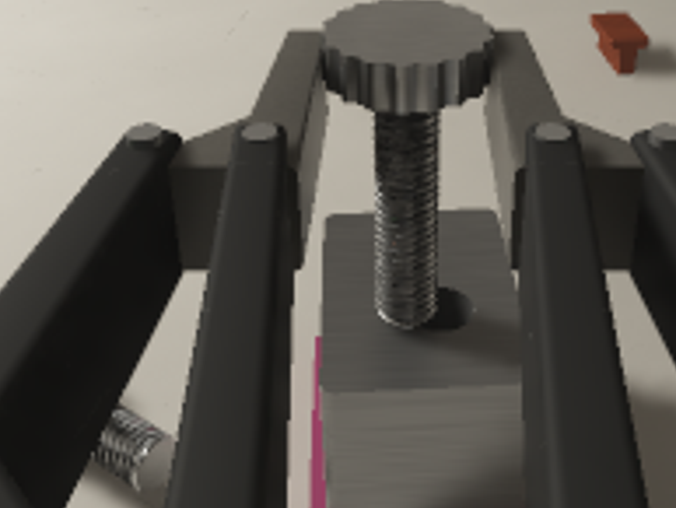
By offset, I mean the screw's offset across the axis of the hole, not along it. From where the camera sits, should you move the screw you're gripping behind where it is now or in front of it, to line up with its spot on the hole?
Behind
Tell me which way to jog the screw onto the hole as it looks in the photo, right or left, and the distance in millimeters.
Right, 7 millimeters
